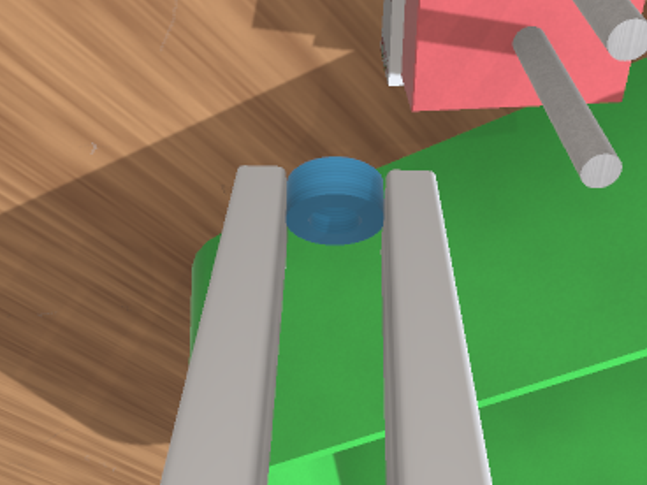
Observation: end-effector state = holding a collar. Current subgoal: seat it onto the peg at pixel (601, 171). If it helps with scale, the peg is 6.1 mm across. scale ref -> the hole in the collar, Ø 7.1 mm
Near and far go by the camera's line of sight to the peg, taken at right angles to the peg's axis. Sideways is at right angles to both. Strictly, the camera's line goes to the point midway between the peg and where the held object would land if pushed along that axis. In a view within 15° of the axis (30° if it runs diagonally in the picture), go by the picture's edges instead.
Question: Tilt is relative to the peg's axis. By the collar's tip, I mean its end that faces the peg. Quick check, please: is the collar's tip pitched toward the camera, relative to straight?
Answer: Yes
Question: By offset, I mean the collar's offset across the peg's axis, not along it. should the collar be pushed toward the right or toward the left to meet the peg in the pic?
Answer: toward the right
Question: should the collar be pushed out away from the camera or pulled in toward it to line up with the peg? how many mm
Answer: pushed out away from the camera, 17 mm
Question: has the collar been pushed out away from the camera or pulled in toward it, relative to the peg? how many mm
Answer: pulled in toward the camera, 17 mm
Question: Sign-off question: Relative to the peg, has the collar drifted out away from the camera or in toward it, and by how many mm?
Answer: In toward the camera, 17 mm
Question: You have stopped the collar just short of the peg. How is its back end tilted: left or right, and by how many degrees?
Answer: Left, 12°
